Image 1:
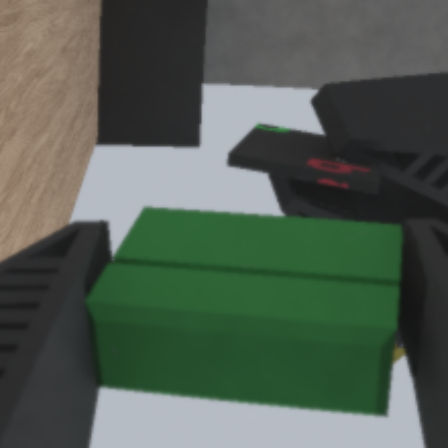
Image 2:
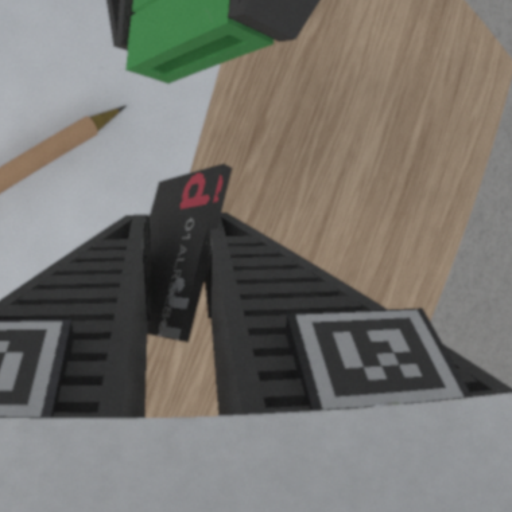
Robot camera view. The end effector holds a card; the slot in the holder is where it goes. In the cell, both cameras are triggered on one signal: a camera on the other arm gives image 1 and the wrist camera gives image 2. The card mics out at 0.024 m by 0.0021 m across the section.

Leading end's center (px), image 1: (302, 173)
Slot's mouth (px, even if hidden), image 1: (270, 255)
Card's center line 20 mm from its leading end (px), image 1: (313, 150)
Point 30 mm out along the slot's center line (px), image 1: (299, 166)
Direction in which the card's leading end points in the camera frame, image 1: [-0.14, 0.35, -0.93]
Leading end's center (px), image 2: (192, 174)
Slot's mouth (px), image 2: (194, 57)
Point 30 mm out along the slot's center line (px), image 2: (183, 199)
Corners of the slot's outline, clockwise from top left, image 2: (149, 70), (229, 35), (245, 42), (164, 75)
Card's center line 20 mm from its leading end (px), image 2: (166, 273)
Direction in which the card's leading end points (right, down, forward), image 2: [0.25, -0.96, 0.14]
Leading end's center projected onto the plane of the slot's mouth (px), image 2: (201, 57)
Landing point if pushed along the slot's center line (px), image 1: (279, 249)
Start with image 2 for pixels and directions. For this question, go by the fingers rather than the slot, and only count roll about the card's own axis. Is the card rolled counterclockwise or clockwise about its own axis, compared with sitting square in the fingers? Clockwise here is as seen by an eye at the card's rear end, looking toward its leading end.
Clockwise
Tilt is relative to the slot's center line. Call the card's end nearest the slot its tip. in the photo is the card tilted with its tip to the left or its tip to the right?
right
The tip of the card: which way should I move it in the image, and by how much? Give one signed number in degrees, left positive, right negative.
10°
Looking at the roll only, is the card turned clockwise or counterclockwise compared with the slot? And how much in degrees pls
7° counterclockwise
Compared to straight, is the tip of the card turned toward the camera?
No
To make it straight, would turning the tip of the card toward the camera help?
Yes
